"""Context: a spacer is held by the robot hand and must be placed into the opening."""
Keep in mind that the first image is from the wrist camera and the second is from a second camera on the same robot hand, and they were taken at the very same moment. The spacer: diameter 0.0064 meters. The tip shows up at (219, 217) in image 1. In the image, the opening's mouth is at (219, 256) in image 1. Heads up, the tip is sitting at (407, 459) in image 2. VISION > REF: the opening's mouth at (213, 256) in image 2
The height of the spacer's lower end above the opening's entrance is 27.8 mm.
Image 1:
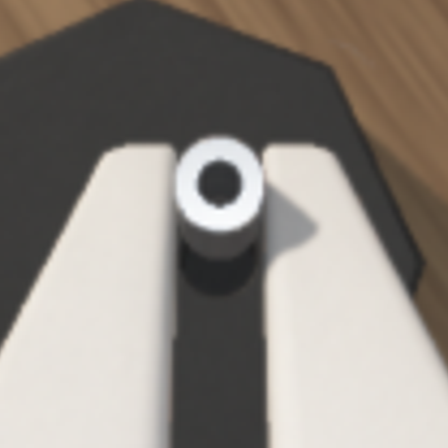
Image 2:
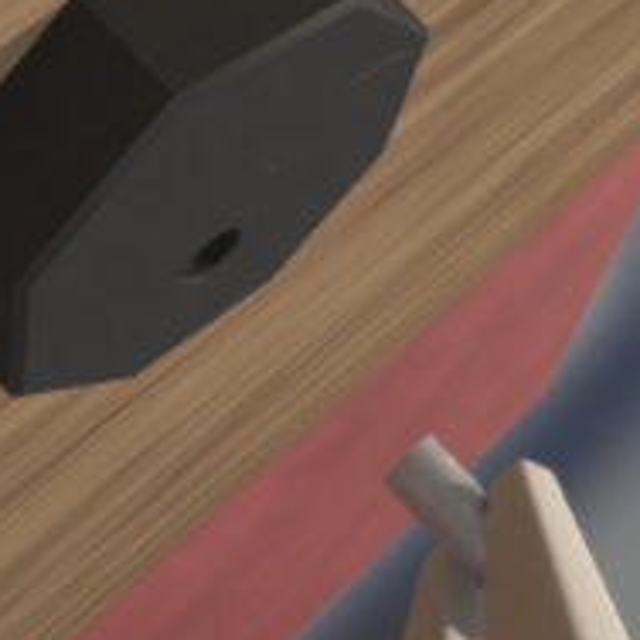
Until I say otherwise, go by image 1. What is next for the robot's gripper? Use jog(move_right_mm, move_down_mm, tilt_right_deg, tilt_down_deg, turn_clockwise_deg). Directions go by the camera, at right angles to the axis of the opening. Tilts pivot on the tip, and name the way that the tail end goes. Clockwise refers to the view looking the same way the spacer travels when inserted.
jog(0.0, 0.1, 0, 0, 0)
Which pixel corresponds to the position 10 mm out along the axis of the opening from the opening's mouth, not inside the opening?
(219, 244)
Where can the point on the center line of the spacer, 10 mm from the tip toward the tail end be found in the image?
(219, 200)
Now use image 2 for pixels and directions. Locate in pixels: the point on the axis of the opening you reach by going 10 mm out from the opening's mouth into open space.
(280, 326)
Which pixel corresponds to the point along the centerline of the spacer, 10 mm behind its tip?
(480, 537)
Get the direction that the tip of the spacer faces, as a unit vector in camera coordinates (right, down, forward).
[-0.70, -0.68, 0.23]
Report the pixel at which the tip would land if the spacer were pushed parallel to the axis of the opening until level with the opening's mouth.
(214, 255)
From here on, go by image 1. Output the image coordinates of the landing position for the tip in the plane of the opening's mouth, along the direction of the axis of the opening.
(219, 254)
